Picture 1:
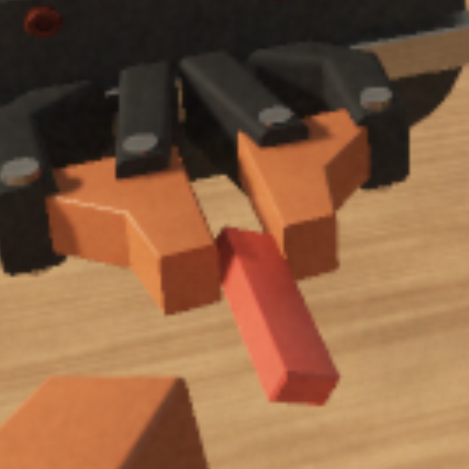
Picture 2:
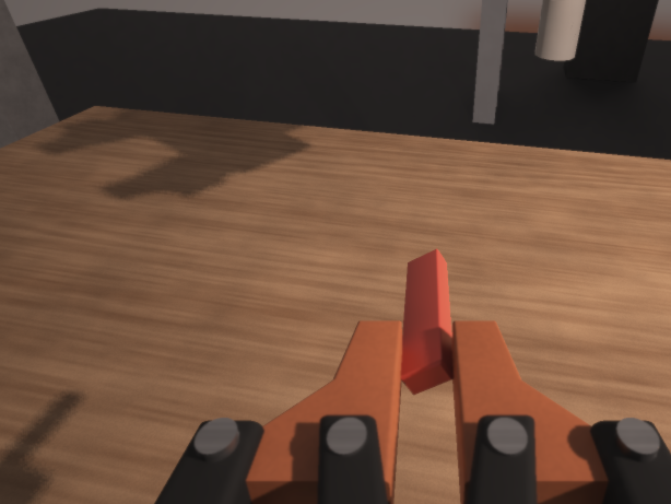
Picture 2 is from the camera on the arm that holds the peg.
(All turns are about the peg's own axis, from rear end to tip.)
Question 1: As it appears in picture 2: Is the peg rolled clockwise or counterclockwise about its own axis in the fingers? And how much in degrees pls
Counterclockwise, 29 degrees

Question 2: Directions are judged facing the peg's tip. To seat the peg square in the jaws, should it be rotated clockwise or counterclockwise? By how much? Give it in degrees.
Counterclockwise, 29 degrees

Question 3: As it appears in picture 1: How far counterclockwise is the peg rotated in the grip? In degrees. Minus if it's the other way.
-29

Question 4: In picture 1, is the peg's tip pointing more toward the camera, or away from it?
Toward
